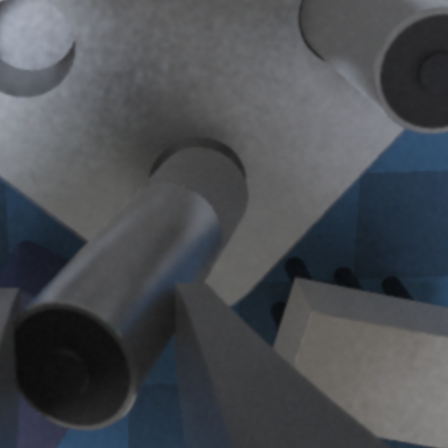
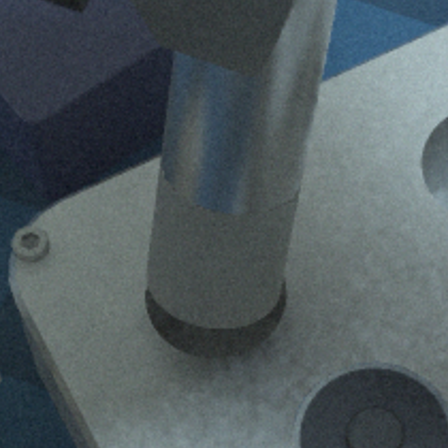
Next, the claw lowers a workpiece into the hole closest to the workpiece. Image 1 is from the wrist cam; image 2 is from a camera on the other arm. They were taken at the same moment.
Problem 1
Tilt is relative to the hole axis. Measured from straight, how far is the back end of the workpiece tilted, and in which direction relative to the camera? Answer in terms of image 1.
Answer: 8.0°, toward the camera

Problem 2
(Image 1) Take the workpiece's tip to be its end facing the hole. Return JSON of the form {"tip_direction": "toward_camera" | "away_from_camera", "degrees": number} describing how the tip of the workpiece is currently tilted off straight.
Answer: {"tip_direction": "away_from_camera", "degrees": 8.0}

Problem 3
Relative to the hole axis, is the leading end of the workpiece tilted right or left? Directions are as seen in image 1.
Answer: right

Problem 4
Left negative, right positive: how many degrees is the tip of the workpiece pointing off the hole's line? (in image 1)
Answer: 20.6°

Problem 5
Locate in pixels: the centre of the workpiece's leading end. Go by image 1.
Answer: (202, 191)

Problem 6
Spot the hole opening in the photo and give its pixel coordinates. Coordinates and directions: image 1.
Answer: (197, 183)

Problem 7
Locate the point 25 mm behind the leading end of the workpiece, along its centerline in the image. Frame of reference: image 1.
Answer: (163, 243)

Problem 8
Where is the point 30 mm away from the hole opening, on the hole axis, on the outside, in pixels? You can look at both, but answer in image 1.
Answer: (219, 250)

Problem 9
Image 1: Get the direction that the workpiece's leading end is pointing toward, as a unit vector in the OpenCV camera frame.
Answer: [0.35, -0.26, 0.90]

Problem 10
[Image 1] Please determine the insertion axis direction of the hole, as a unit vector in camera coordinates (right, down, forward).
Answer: [-0.02, -0.29, 0.96]

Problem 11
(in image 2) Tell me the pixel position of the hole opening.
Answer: (215, 294)

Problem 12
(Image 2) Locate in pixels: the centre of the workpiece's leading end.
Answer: (213, 282)

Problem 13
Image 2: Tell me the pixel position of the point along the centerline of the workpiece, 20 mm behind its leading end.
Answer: (231, 171)

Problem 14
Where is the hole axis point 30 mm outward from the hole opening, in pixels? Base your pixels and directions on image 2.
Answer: (204, 188)

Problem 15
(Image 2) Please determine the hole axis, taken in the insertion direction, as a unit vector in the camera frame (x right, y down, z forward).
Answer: [0.01, 0.42, 0.91]

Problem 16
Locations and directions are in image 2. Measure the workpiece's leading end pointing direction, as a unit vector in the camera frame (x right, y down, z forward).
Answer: [-0.15, 0.70, 0.70]

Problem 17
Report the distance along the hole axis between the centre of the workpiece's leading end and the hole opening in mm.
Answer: 4.2 mm

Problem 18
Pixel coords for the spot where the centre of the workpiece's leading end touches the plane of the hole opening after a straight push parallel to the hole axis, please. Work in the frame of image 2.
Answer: (214, 296)

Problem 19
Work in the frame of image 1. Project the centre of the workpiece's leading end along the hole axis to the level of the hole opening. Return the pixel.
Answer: (199, 183)

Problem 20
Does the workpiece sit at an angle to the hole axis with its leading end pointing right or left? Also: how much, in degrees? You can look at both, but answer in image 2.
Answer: 11.2 deg left

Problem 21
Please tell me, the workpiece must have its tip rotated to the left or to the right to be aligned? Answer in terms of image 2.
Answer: To the right.

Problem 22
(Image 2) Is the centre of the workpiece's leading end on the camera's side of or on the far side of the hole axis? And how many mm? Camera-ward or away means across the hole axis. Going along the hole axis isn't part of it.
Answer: 0.3 mm to the camera's side
